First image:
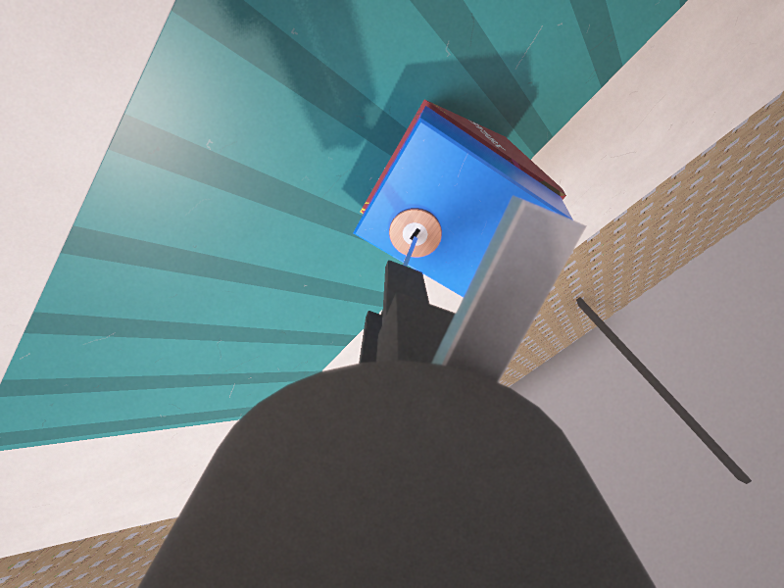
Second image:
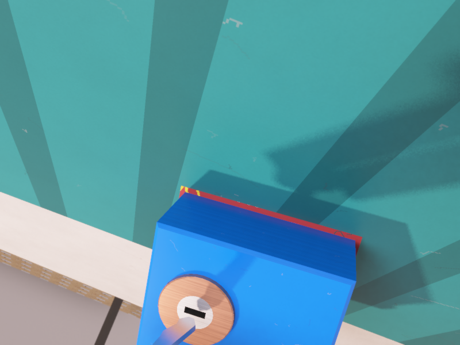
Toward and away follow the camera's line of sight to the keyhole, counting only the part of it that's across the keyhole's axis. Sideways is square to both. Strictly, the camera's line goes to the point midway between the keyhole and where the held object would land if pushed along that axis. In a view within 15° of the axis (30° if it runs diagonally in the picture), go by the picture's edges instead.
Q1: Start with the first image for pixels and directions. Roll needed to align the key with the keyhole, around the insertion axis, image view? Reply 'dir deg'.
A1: cw 10
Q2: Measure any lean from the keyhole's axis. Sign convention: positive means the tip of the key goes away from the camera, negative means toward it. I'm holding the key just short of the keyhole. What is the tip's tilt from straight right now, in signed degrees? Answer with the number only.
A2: -16
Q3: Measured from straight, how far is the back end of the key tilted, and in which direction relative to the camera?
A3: 16°, away from the camera
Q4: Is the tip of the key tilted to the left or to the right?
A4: The tip is tilted to the right.
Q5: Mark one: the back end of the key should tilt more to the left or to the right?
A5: right
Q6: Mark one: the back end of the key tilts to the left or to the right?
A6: left
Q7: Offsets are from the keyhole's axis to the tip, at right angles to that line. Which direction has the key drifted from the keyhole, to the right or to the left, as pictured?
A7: It has drifted to the right.
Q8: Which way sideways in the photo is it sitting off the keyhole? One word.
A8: right
